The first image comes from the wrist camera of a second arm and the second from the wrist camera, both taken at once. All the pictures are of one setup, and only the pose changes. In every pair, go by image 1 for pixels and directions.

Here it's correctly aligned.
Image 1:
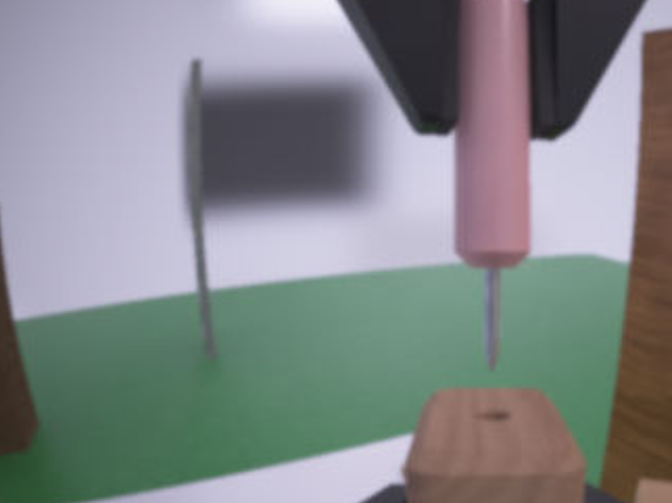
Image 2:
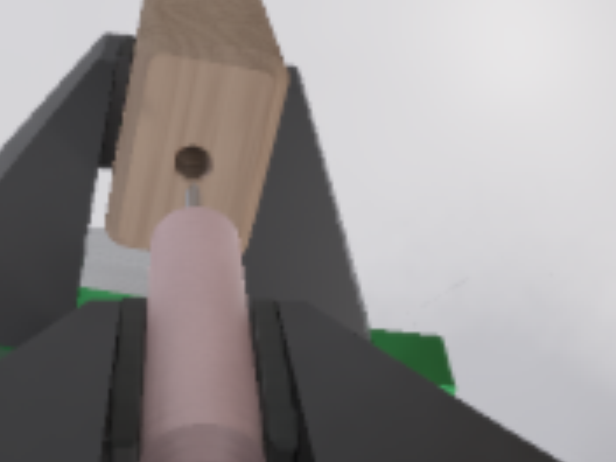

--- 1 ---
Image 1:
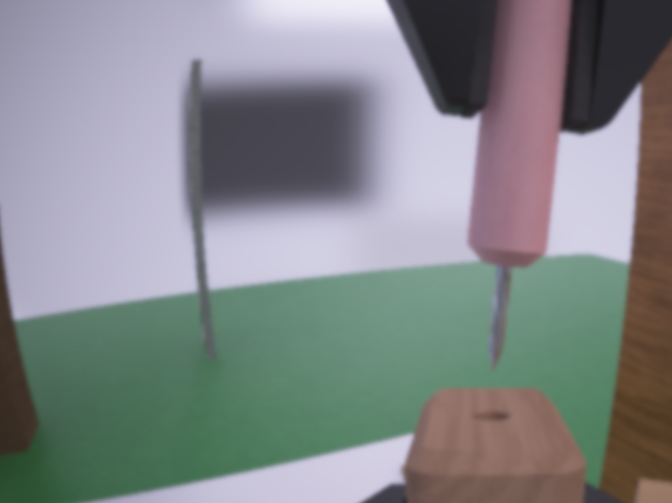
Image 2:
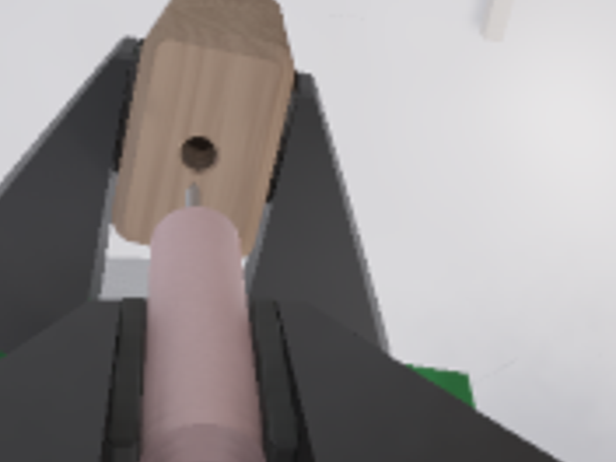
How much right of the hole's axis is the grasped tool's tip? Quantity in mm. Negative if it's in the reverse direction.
0

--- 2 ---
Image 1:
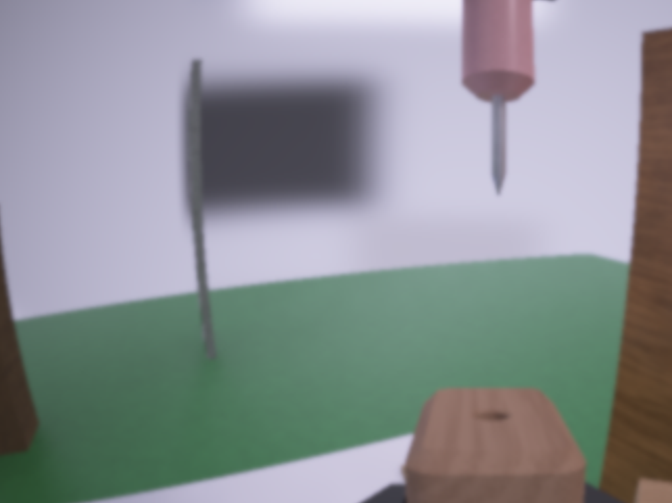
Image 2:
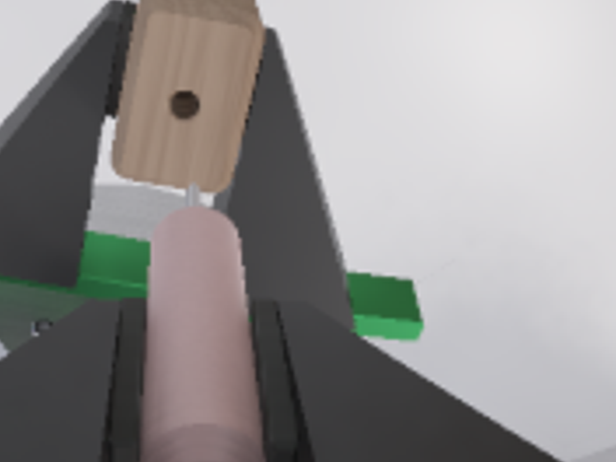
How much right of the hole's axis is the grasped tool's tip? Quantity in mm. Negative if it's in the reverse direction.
1

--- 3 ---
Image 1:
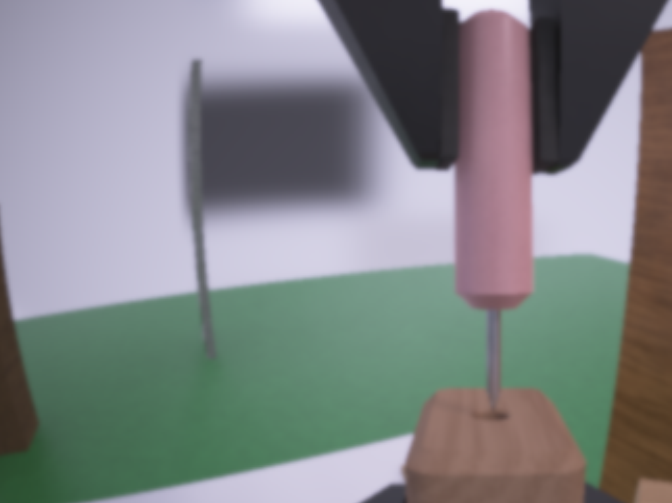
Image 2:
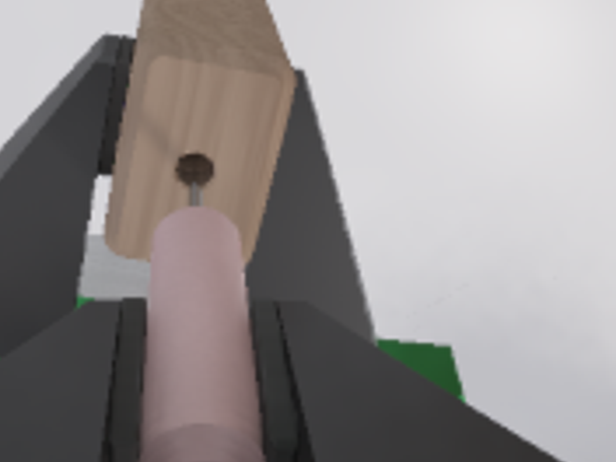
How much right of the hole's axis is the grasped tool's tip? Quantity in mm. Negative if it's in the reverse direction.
0

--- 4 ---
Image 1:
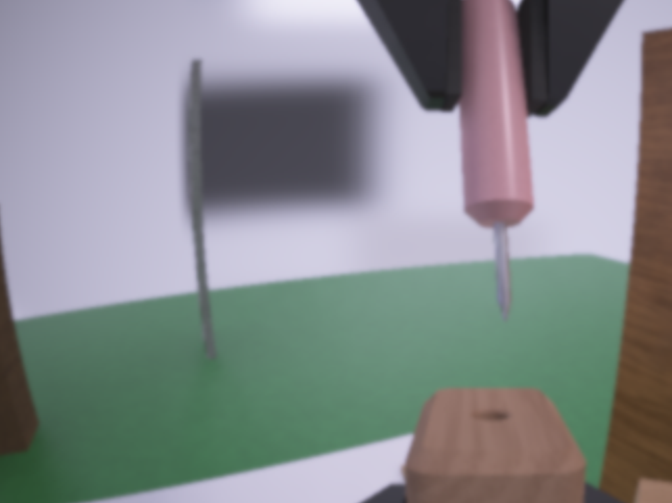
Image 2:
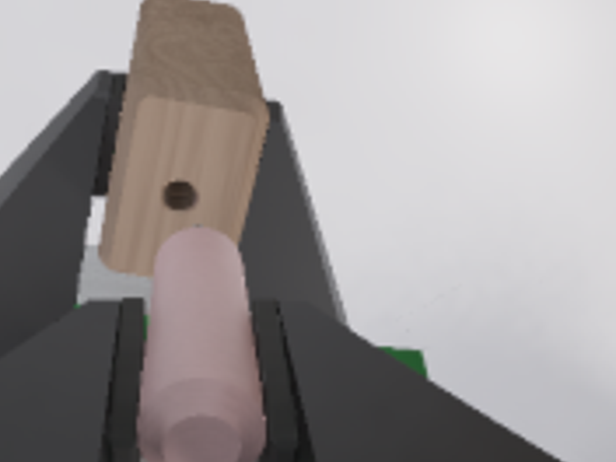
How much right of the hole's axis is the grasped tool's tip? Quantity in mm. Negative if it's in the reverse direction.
2
